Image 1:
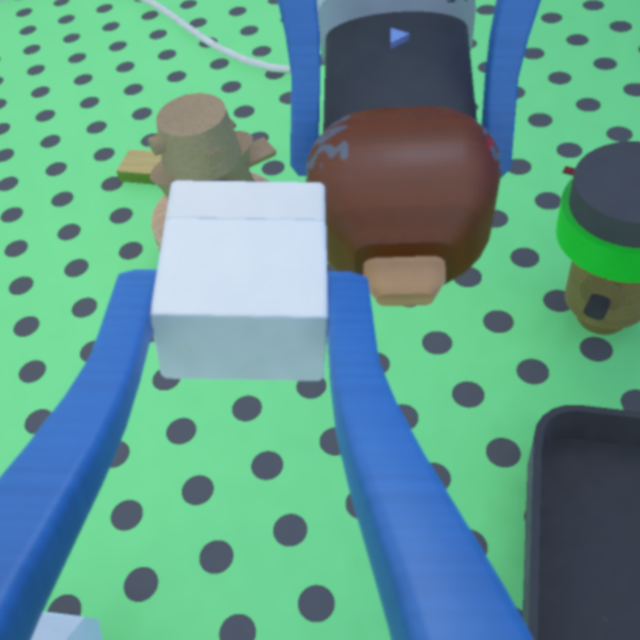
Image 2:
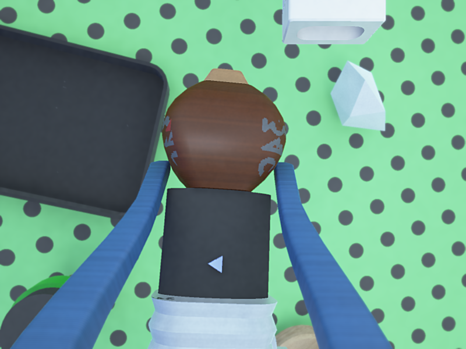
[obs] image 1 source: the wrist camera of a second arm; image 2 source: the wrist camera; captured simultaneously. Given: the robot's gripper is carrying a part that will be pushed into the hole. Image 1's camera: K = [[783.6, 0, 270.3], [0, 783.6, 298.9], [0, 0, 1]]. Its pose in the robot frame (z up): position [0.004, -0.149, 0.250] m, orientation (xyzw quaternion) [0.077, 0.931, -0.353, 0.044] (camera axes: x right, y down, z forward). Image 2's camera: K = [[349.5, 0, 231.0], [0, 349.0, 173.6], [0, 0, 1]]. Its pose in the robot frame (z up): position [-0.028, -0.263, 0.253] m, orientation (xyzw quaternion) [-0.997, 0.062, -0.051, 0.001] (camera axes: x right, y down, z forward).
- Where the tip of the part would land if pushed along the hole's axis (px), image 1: (406, 312)

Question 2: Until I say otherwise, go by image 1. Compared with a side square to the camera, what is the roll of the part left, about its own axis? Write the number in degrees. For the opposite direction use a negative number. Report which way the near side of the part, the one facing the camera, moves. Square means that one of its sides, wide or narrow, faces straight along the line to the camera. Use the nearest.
-1

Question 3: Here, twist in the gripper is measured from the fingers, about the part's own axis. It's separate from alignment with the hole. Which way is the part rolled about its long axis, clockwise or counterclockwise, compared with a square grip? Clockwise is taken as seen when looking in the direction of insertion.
Clockwise

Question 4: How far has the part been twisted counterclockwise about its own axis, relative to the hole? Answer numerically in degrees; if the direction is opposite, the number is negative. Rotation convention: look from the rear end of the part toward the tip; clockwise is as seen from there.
-7

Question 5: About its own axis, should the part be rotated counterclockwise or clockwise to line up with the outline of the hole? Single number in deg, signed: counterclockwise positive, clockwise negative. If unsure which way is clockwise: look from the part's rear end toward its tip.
7
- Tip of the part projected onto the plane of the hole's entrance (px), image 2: (226, 63)

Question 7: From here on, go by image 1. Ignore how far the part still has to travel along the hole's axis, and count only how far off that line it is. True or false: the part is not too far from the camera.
False
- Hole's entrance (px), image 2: (329, 33)

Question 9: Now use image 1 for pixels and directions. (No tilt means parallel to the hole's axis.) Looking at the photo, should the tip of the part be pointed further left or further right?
It should be pointed further right.

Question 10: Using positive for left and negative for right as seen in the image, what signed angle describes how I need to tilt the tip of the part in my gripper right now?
-3°

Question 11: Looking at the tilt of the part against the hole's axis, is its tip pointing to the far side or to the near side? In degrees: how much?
Far side, 10 degrees

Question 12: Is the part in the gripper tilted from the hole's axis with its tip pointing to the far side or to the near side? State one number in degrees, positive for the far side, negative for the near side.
10
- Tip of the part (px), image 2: (226, 72)
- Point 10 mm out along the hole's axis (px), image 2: (329, 75)
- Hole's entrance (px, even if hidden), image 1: (248, 215)
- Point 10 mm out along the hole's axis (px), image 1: (251, 170)
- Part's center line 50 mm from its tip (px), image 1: (397, 82)

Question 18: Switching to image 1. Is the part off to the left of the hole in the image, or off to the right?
It's off to the right.

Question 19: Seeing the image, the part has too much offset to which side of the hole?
The right
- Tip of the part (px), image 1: (405, 299)

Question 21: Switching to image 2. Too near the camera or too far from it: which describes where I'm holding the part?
Too far from it.

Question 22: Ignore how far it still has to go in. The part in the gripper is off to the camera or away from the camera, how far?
Away from the camera, 19.3 mm.

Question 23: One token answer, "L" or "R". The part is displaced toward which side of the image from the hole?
L

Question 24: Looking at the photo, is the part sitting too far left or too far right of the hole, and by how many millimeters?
Too far left, 27.1 mm
